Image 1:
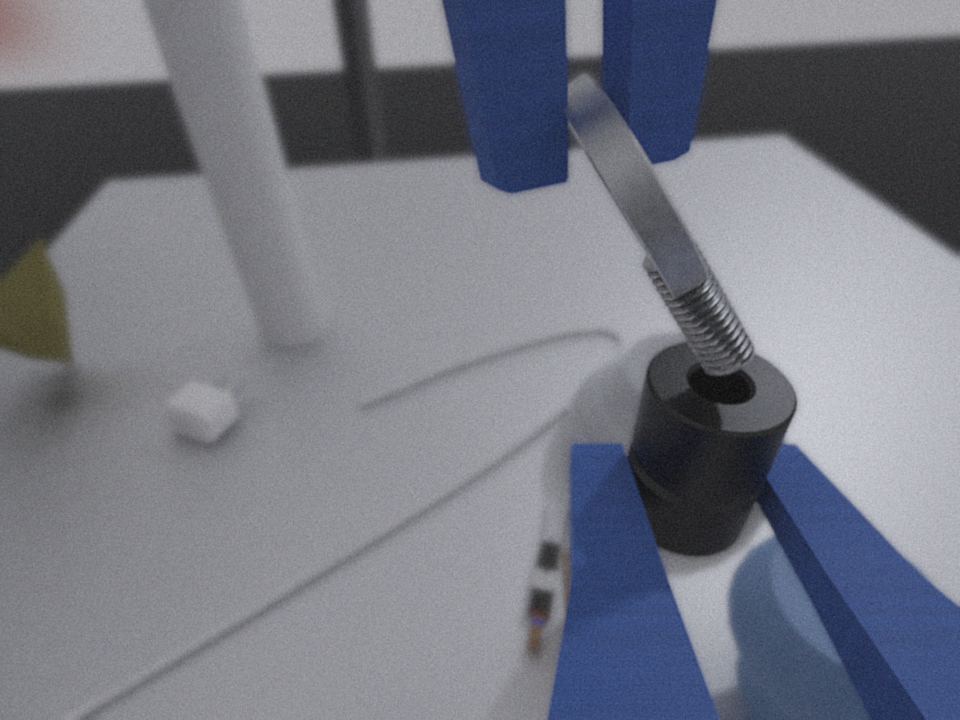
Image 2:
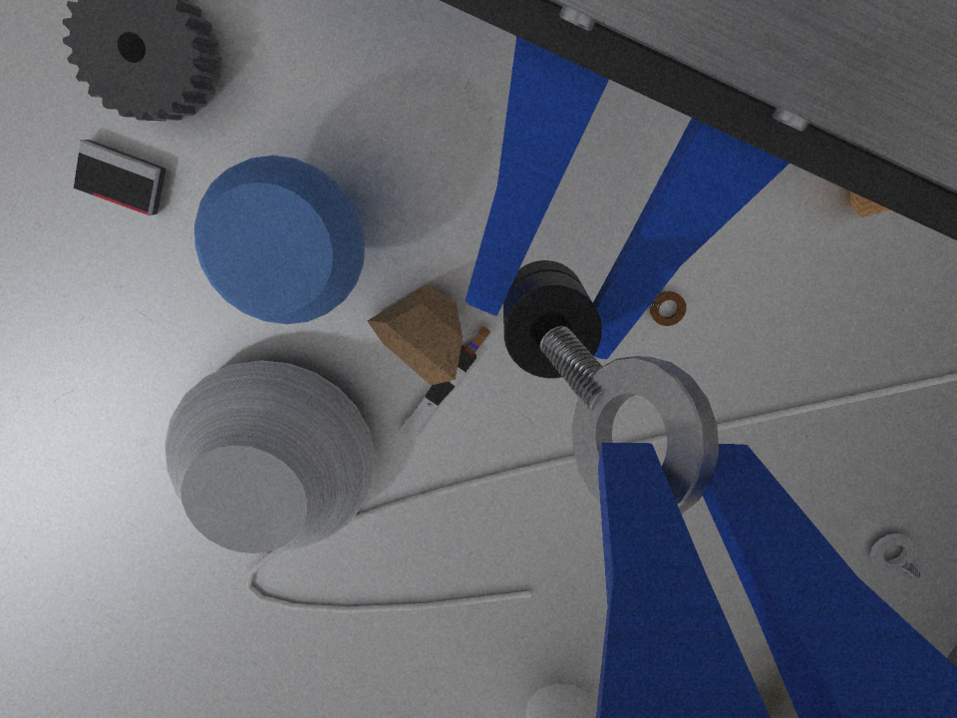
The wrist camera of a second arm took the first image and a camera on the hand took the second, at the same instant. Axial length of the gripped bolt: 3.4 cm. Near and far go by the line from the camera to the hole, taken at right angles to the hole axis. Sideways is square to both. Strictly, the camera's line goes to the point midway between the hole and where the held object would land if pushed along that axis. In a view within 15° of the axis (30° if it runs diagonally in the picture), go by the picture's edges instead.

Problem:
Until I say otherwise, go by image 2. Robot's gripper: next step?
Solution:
Tilt the gripped bolt's tail end 19° left and 32° toward the camera, pivoting on its tip. Then slide it straight in.
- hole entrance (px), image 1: (720, 381)
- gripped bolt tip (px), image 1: (729, 358)
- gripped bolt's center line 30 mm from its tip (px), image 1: (592, 123)
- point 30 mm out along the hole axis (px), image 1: (809, 112)
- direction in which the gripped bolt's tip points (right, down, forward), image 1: [0.58, 0.73, 0.37]
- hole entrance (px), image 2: (552, 333)
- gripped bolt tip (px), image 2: (554, 339)
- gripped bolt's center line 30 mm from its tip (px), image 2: (670, 477)
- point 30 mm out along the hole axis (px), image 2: (572, 406)
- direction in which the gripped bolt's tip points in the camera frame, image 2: [-0.44, -0.64, 0.63]
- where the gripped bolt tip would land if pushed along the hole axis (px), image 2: (552, 332)
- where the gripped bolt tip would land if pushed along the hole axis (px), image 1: (721, 382)
